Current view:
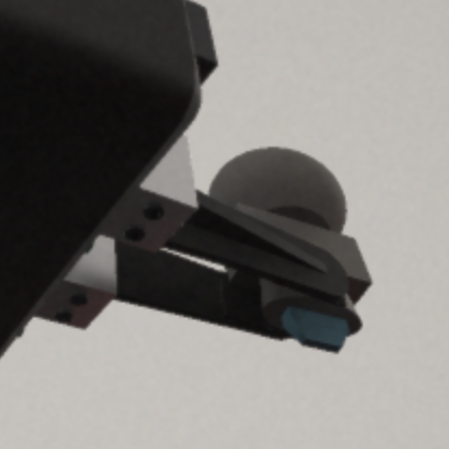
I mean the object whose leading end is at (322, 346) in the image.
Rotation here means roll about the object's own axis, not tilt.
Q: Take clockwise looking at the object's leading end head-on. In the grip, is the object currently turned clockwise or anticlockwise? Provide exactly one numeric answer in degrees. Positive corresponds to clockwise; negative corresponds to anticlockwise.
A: -7.8
